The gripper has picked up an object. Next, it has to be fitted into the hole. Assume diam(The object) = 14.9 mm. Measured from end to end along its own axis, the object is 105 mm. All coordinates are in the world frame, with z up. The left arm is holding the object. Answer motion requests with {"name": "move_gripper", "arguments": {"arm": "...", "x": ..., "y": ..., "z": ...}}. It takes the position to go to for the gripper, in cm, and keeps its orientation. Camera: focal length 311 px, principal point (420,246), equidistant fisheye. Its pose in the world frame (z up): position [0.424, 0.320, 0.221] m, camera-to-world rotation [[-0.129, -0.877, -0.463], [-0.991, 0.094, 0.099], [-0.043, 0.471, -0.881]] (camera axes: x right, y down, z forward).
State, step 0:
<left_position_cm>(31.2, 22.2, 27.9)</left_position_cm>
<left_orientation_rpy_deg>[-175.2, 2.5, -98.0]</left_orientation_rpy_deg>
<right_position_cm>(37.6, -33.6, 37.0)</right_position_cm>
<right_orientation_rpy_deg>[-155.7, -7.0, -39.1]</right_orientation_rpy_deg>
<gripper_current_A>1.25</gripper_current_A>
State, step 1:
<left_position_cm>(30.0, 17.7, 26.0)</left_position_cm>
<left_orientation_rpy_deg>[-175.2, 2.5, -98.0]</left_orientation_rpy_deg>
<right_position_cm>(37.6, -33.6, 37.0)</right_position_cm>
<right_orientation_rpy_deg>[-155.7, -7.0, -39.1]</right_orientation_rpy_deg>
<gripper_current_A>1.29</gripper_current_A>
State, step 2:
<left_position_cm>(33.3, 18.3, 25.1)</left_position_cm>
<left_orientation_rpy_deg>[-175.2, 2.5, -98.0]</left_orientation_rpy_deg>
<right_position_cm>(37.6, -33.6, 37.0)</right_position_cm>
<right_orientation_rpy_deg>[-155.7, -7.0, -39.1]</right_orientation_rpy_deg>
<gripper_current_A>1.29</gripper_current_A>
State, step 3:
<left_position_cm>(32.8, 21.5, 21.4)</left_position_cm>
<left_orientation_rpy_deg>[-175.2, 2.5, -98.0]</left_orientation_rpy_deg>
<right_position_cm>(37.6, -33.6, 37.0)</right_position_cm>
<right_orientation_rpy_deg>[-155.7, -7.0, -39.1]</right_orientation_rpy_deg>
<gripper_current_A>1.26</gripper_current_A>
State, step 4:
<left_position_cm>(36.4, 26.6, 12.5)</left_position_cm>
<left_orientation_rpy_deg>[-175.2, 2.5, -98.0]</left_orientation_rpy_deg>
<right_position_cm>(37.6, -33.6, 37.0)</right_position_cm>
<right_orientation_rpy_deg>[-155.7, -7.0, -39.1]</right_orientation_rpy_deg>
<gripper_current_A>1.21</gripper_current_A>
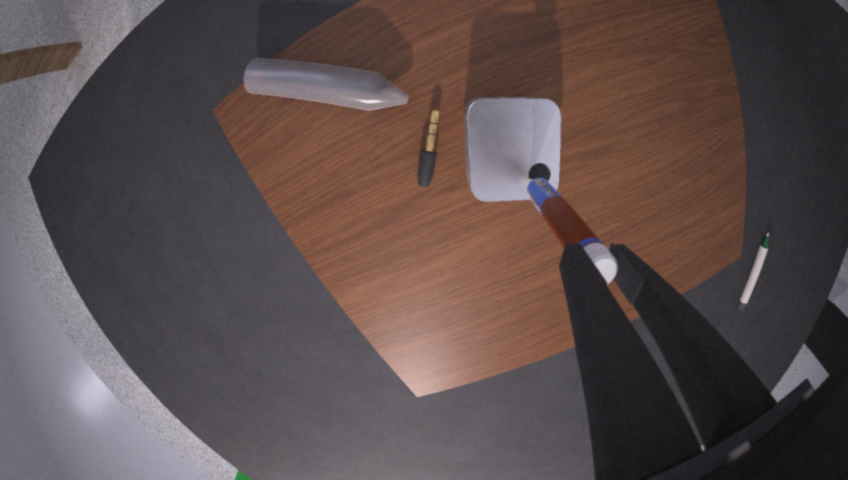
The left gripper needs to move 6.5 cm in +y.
{"name": "move_gripper", "arguments": {"arm": "left", "x": 36.4, "y": 33.1, "z": 12.5}}
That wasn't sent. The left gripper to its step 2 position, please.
{"name": "move_gripper", "arguments": {"arm": "left", "x": 33.3, "y": 18.3, "z": 25.1}}
